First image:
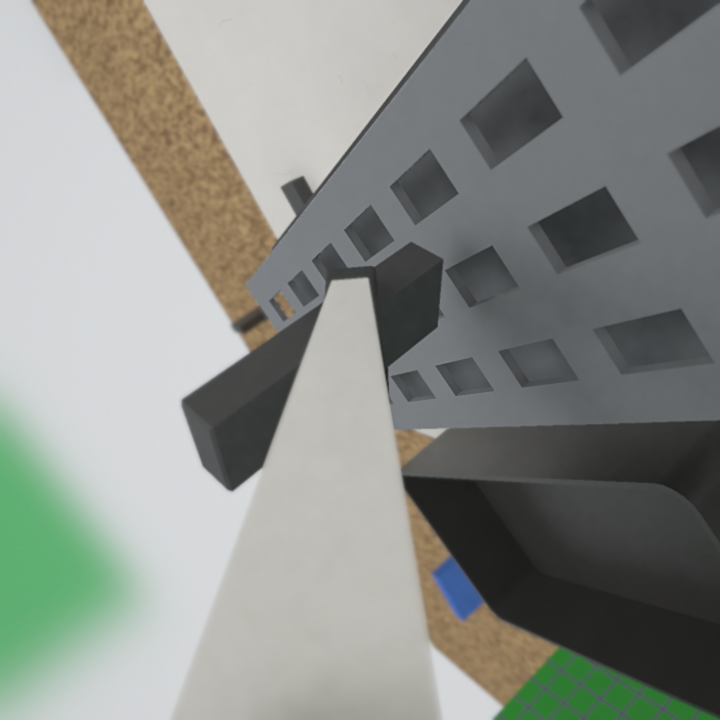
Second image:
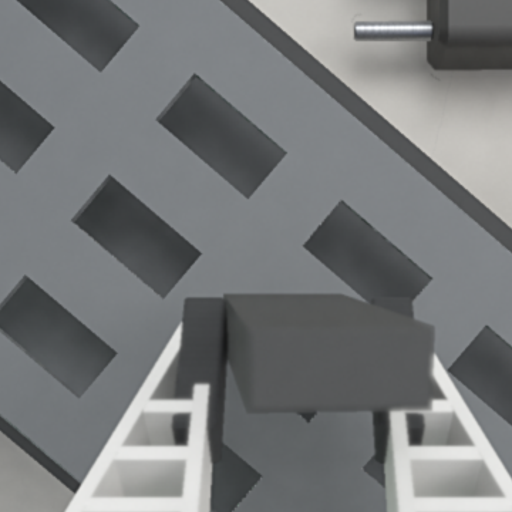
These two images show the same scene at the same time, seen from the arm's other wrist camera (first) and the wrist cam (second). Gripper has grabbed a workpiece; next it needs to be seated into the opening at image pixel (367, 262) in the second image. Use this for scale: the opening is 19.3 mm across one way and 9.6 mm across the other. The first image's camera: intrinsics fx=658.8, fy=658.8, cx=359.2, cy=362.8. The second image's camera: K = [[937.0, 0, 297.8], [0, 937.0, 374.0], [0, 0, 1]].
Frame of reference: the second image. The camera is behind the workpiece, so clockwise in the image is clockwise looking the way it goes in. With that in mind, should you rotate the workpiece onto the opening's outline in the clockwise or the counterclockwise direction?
Rotate it in the clockwise direction.
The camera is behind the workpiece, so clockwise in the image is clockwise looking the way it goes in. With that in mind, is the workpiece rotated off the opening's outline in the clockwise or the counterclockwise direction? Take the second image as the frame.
It's rotated off in the counterclockwise direction.
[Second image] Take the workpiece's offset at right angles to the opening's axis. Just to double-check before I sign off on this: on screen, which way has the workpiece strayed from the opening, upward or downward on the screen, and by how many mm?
Downward, 9.3 mm
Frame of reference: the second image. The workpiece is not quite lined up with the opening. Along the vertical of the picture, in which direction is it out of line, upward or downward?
Downward
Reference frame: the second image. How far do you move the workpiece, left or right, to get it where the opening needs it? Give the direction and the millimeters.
13.5 mm right
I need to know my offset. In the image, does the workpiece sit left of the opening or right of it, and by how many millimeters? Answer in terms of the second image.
Left of it, 13.5 mm
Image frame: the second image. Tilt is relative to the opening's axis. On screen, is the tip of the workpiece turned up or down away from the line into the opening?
up
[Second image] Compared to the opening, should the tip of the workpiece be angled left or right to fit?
Right.
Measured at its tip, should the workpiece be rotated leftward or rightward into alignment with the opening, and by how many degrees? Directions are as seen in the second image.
Rightward, 7°
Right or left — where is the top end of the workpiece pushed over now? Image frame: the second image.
It is pushed over to the right.
